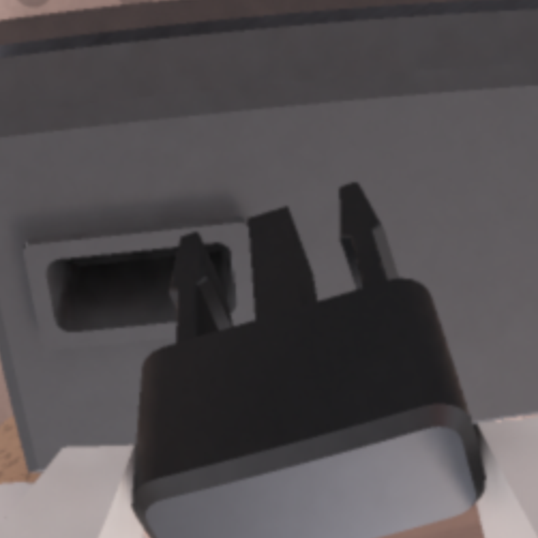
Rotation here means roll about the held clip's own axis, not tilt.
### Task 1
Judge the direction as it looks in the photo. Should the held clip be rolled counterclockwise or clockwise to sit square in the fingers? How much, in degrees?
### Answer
clockwise, 14 degrees
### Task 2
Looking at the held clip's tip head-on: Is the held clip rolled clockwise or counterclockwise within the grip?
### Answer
clockwise
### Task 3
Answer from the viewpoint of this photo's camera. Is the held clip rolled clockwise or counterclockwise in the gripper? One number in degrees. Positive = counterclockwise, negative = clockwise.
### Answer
+14
